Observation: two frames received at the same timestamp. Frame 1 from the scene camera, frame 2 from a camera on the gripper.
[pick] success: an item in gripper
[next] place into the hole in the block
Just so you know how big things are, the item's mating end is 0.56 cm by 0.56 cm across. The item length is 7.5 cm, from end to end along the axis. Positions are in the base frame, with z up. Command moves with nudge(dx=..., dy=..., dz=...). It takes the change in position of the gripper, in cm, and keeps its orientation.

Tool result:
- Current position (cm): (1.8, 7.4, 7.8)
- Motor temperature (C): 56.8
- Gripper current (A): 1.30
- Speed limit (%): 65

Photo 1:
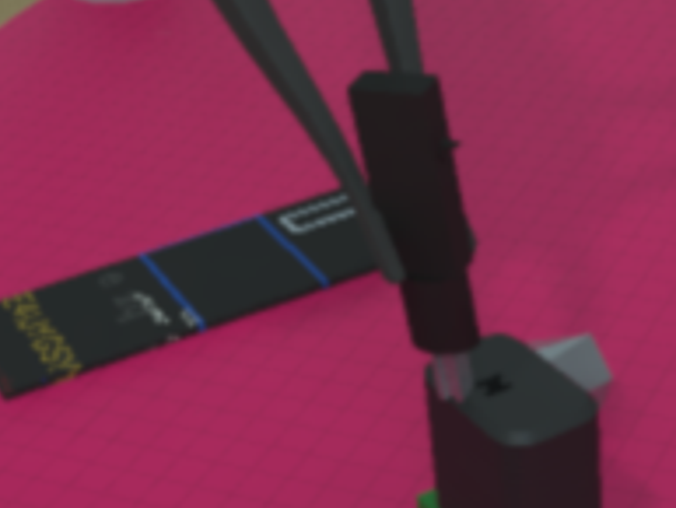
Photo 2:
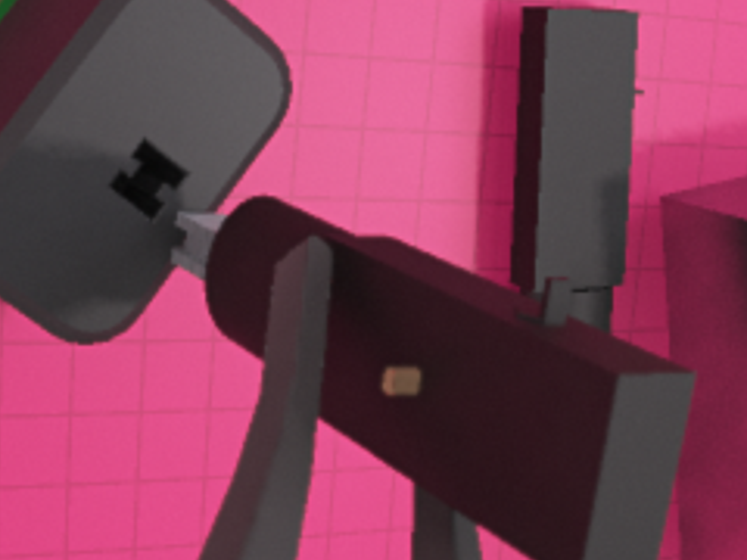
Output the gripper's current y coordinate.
7.4
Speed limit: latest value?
65%
